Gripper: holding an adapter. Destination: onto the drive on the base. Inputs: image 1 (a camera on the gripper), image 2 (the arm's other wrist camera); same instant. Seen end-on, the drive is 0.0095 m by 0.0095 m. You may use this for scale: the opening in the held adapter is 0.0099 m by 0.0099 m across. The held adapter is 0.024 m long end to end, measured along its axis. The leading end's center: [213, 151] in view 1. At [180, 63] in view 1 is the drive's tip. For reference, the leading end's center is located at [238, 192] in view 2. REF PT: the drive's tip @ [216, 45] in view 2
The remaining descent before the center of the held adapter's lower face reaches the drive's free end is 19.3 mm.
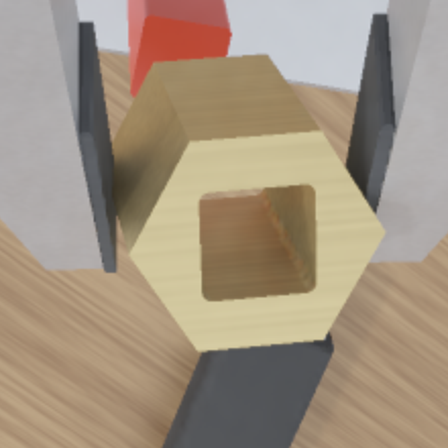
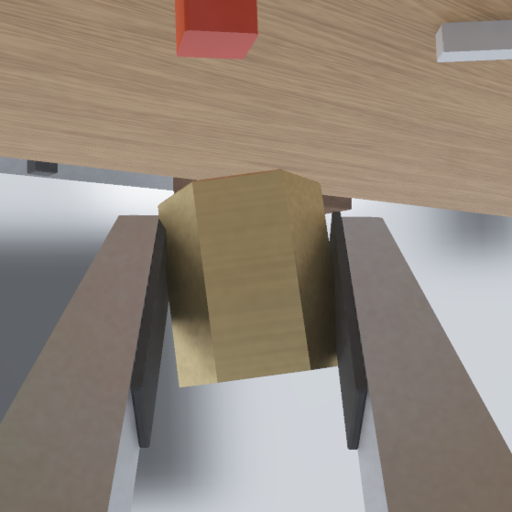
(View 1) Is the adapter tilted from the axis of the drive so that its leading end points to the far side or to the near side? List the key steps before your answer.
Leading end at [213, 151]
20 mm back along its center line: [249, 224]
If it were straight, that would be at [226, 241]
The difference has a component of 12.9 px to the near side
At about 10.36 px/mm, that's 12.9 / 10.36 = 1.2 mm
Its tail end leans asin(1.2 / 20) = 3° that way, so its leading end points to the far side
So: Far side
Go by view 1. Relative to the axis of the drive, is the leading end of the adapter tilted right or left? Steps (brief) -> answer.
Leading end at [213, 151]
20 mm back along its center line: [249, 224]
If it were straight, that would be at [226, 241]
The difference has a component of 24.3 px right
At about 11.55 px/mm, that's 24.3 / 11.55 = 2.1 mm
Its tail end leans asin(2.1 / 20) = 6° that way, so its leading end points left
So: Left
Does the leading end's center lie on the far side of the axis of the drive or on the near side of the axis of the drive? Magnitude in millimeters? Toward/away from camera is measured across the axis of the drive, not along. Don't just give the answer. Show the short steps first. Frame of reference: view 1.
View 1: leading end at [213, 151], drive at [180, 63]
View 2: leading end at [238, 192], drive at [216, 45]
Let g be the gap along the axis, d the offset away from view 1's camera, and s the offset to the right in view 1
s ≈ 2.1 mm
In view 1 it looks 8.8 mm out along the axis: 0.34 g + 0.94 d - 0.02 s = 8.8
In view 2 it looks 18.8 mm out along the axis: 0.94 g + 0.34 d - 0.05 s = 18.8
Solving: g = 19.2 mm, d = 2.5 mm
So: Far side, 2.5 mm
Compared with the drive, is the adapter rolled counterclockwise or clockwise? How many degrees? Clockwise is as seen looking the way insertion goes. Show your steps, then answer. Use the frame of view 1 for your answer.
Across its leading end, its midline runs from [108, 159] to [316, 142]
Matched to the drive, that would run from [109, 137] to [314, 164]
So it's rolled about 13° counterclockwise
So: Counterclockwise, 13°
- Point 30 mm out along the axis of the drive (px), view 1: [194, 176]
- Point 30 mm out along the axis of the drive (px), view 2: [223, 272]
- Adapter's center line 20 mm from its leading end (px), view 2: [258, 341]
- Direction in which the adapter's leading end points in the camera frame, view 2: [-0.13, -0.98, 0.13]
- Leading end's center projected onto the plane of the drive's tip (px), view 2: [233, 50]
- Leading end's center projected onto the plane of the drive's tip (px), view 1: [202, 81]
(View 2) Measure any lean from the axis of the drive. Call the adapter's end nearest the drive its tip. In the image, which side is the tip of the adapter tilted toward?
Left
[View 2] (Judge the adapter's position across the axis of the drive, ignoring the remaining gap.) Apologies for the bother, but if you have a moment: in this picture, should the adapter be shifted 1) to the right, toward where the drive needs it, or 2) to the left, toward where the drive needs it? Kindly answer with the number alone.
2
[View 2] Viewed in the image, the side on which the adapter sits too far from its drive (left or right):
Right
